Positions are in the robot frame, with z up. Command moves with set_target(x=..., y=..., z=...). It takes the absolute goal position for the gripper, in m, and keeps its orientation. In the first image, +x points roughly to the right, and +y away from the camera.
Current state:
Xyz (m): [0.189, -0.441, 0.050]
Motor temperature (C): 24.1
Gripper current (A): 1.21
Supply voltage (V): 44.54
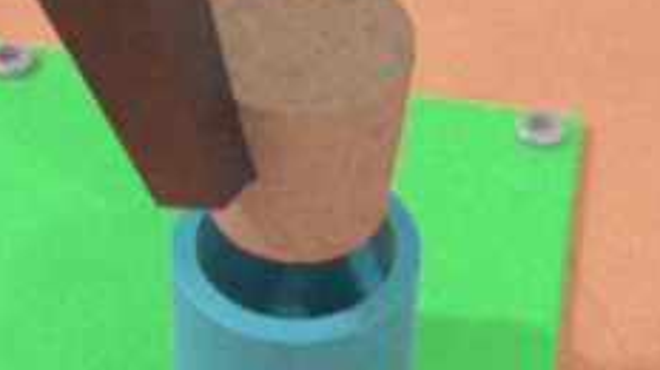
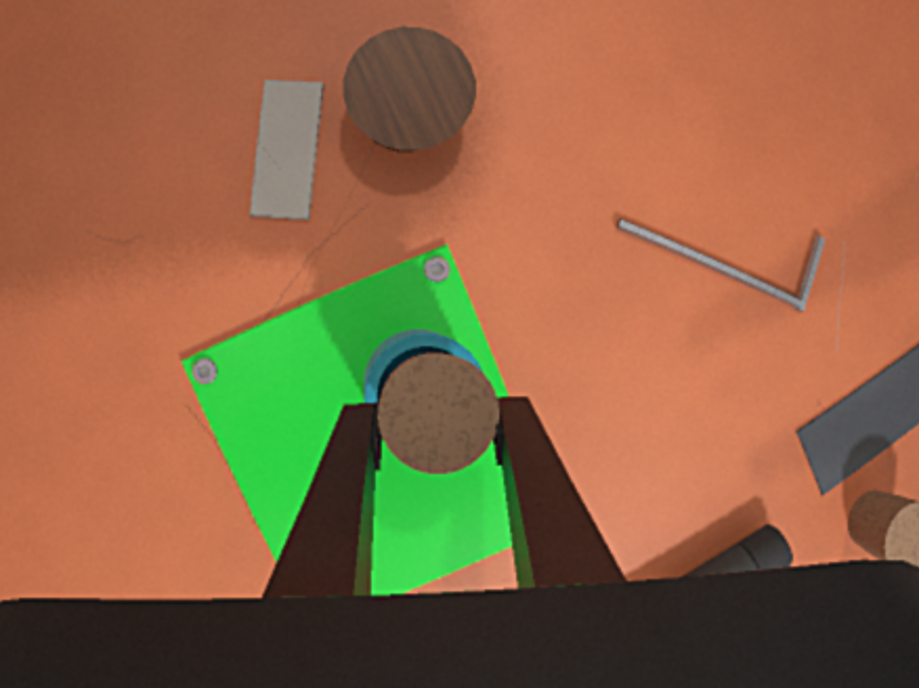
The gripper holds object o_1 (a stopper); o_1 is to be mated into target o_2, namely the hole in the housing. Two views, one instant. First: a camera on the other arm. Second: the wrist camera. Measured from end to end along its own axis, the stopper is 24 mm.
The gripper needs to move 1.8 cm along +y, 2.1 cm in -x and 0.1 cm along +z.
set_target(x=0.168, y=-0.423, z=0.051)
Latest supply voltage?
44.54 V
